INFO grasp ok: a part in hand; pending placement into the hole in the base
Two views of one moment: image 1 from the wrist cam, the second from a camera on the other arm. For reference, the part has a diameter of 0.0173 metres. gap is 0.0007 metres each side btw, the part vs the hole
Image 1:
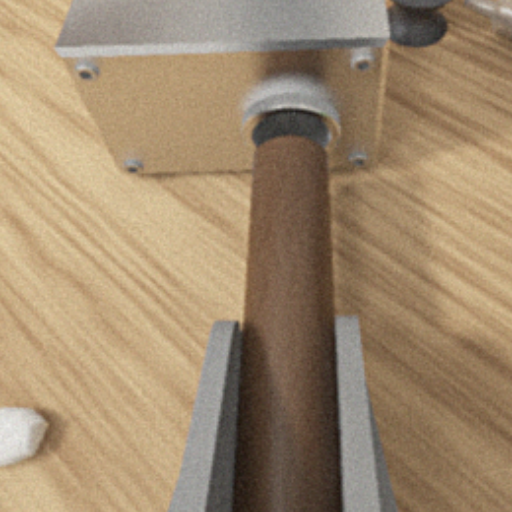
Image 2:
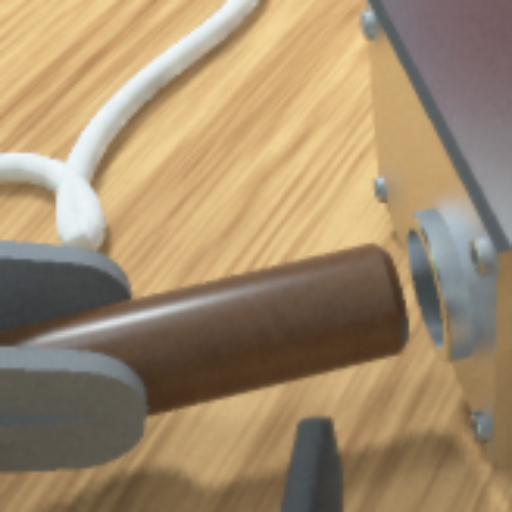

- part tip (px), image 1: (291, 152)
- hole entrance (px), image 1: (291, 137)
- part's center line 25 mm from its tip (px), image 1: (290, 256)
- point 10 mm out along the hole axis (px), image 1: (290, 173)
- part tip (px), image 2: (396, 295)
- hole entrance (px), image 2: (425, 288)
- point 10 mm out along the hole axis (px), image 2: (361, 304)
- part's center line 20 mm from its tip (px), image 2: (266, 327)
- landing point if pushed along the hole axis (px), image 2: (425, 288)
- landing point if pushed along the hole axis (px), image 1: (291, 137)
